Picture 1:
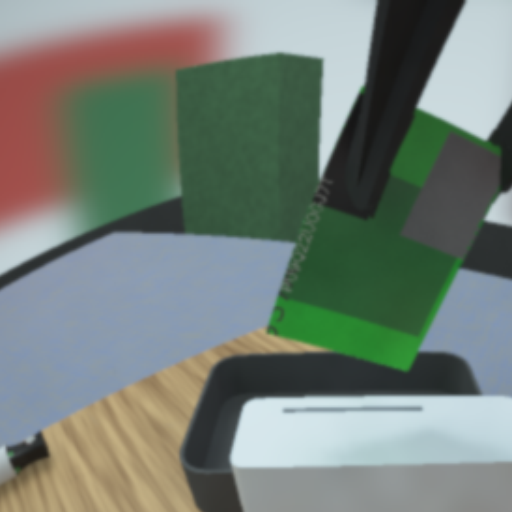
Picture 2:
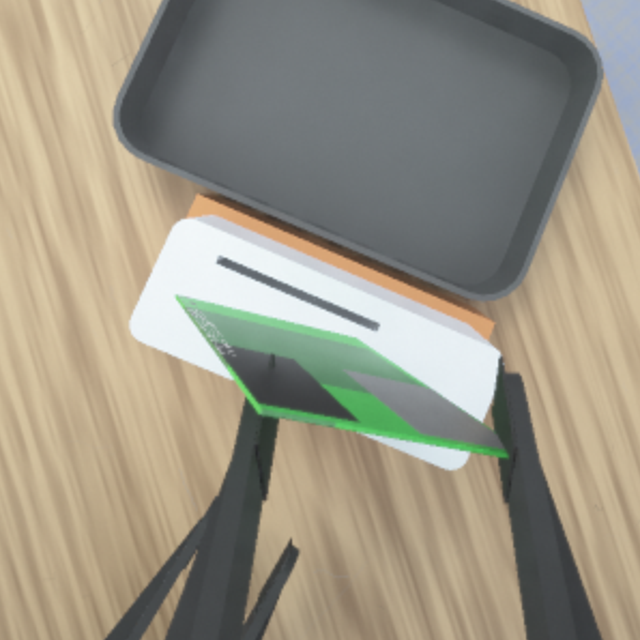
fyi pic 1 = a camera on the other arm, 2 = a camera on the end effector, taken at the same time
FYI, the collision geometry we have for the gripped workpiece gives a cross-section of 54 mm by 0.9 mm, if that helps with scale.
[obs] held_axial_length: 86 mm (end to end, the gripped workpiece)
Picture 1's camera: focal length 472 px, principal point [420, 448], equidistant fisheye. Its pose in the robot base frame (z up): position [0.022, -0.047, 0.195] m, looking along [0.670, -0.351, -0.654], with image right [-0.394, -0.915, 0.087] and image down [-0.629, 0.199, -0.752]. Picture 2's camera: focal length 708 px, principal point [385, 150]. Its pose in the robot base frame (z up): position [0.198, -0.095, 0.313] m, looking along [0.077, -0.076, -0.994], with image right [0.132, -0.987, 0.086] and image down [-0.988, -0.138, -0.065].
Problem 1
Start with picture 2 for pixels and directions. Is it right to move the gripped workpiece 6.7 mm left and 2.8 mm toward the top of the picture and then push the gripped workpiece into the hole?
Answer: Not yet. That move goes the wrong way. Tilt the gripped workpiece's rear end 20 deg left and 5 deg toward the top of the picture, pivoting on its tip. Roll it 6 deg clockwise, as seen from its rear end. Shift the gripped workpiece 6.7 mm right and 2.8 mm toward the top of the picture. Then slide it straight in.
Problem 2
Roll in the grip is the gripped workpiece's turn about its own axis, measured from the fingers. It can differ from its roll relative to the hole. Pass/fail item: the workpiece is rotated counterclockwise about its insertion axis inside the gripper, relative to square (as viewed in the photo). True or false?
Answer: False
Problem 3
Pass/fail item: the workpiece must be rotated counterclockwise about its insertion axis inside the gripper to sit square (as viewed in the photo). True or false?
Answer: True
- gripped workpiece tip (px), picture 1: [339, 352]
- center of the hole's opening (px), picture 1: [353, 409]
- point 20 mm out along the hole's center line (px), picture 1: [353, 366]
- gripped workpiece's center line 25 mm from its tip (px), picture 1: [365, 289]
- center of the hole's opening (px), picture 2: [298, 293]
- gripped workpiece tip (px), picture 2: [270, 318]
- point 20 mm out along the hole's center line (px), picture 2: [296, 303]
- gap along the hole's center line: 28.9 mm
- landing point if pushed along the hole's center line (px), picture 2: [277, 302]
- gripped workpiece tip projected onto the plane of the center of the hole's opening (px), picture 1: [340, 417]
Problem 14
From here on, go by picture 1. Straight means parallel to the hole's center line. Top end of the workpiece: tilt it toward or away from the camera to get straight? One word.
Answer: toward
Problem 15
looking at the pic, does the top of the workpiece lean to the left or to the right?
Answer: right
